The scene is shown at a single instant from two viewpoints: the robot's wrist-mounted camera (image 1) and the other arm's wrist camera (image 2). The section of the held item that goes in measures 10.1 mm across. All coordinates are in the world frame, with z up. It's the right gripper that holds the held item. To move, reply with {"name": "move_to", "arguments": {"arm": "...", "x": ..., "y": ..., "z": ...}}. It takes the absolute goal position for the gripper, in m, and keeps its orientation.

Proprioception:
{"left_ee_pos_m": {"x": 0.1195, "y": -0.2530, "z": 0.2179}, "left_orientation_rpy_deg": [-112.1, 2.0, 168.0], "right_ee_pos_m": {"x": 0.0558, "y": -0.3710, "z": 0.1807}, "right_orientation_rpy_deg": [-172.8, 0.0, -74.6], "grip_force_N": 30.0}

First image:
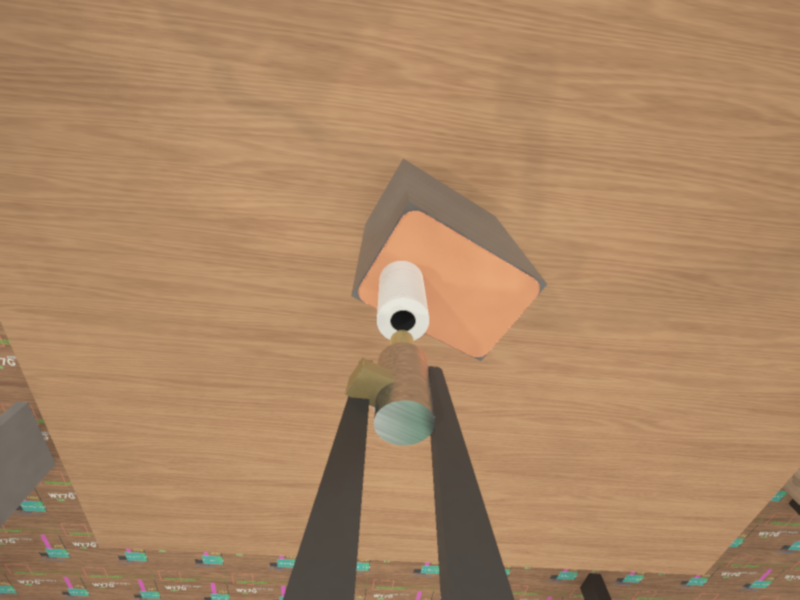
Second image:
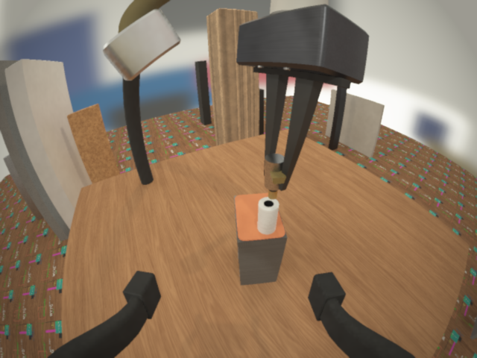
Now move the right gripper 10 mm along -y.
{"name": "move_to", "arguments": {"arm": "right", "x": 0.0558, "y": -0.3810, "z": 0.1807}}

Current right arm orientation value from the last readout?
[-172.8, 0.0, -74.6]
